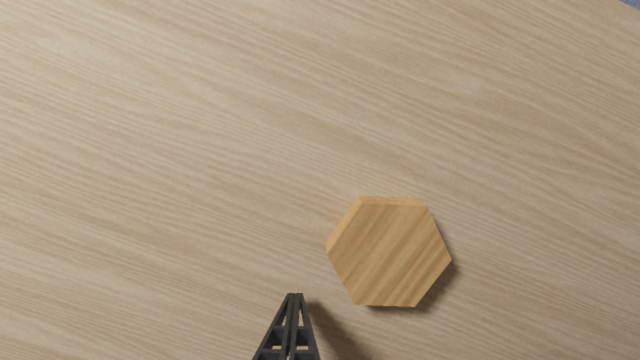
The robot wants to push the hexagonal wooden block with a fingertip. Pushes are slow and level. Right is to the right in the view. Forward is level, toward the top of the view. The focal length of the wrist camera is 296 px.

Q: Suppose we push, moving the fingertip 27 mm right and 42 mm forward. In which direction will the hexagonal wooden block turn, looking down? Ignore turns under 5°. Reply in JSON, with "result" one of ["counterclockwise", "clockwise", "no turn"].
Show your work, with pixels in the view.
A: The push goes from (295, 297) to (343, 228).
In the view, it goes mostly up.
The center of mass is at (386, 250).
The push's line passes left of the center of mass.
Pushing up, left of the center of mass, turns it clockwise.
Answer: {"result": "clockwise"}
